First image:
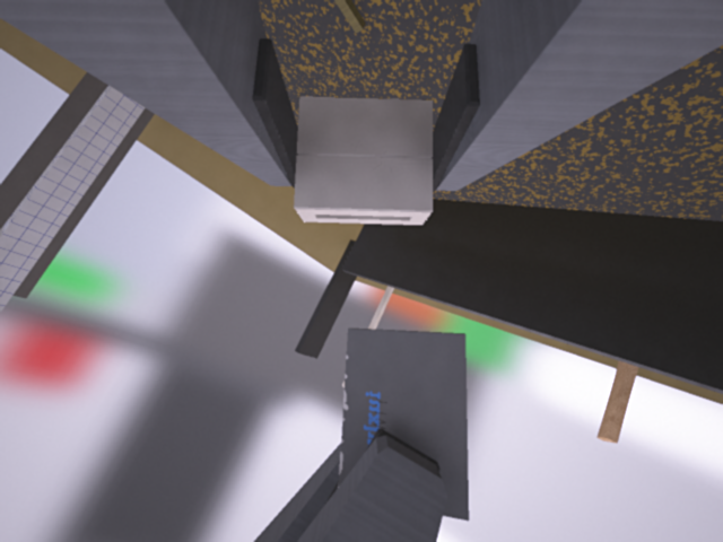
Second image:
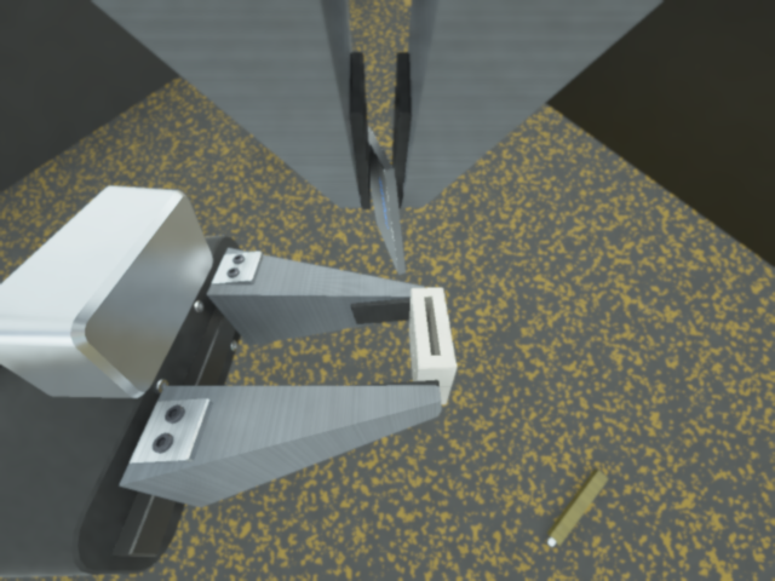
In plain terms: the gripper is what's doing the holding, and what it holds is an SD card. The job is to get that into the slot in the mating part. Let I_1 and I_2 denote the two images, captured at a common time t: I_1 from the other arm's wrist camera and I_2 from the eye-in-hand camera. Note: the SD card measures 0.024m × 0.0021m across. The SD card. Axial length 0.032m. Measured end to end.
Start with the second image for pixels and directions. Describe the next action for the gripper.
Swing the SD card's tail end 5 degrees right and 2 degrees away from the camera, pivoting on its leading end. Twist it 15 degrees clockwise, as seen from its tail end. Move the SD card 14.8 mm right and 7.7 mm towards the camera. Then push it straight in.
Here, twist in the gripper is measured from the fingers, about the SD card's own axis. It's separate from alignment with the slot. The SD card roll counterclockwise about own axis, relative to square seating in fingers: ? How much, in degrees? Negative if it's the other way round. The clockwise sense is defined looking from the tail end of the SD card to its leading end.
15
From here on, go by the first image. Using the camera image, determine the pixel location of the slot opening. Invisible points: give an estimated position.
(363, 217)
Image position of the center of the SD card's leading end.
(404, 330)
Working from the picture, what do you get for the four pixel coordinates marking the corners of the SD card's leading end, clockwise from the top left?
(347, 327), (465, 333), (465, 333), (350, 328)
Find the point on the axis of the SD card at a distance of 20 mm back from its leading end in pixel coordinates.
(402, 435)
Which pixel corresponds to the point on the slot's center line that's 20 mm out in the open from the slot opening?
(361, 293)
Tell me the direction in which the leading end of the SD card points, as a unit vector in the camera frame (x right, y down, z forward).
[0.05, -0.98, 0.20]
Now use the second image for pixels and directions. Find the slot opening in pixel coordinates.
(431, 323)
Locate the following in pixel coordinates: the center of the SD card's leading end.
(390, 247)
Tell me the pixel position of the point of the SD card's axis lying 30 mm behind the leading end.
(376, 152)
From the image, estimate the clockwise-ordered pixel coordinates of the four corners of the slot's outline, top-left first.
(423, 296), (432, 296), (441, 355), (430, 356)
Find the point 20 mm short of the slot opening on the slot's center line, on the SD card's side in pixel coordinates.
(437, 285)
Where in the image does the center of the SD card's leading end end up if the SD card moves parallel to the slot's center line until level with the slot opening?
(391, 304)
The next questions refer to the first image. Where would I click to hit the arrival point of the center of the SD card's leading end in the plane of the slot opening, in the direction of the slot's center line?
(405, 200)
